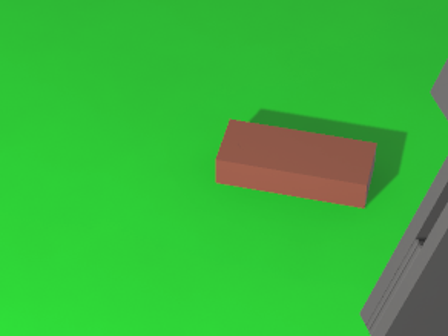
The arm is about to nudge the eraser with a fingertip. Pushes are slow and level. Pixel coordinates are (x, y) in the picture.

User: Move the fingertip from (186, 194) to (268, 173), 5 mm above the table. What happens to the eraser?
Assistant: It slides, and turns clockwise by about 25° (seen from above).
